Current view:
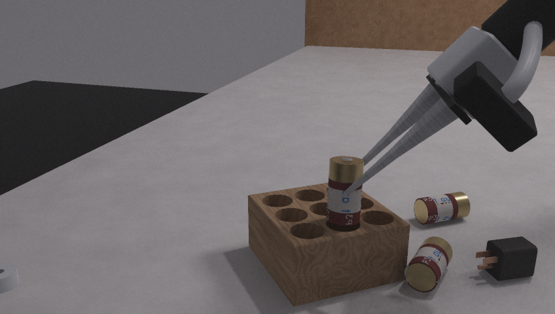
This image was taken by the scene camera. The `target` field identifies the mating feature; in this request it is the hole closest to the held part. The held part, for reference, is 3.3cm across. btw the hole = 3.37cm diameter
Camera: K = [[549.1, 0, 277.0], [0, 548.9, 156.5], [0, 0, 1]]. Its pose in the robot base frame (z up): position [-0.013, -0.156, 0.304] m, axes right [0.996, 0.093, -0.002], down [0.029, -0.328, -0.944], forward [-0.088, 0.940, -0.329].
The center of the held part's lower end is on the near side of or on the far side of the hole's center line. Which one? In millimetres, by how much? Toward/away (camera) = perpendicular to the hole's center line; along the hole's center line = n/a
Unclear from this view: probably between 2 mm to the far side and 12 mm to the far side. A closer look or another angle would help.
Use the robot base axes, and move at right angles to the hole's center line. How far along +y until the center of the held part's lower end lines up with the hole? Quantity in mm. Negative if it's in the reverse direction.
-4
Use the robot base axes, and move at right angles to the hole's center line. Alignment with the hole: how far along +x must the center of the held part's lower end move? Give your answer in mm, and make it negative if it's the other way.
0
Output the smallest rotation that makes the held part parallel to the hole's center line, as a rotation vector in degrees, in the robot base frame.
[6, -1, 0]
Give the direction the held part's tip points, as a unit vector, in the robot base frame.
[-0.03, -0.10, -0.99]
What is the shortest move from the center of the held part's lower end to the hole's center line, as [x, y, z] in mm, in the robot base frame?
[0.1, -4.1, 0.0]
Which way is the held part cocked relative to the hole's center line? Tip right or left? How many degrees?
1 degree left
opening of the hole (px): (343, 224)
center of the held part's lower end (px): (342, 219)
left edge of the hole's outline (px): (325, 223)
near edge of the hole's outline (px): (342, 231)
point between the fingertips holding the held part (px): (344, 187)
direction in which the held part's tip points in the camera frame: [-0.03, 0.97, 0.24]
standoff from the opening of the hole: 3 mm
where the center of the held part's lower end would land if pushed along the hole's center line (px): (342, 222)
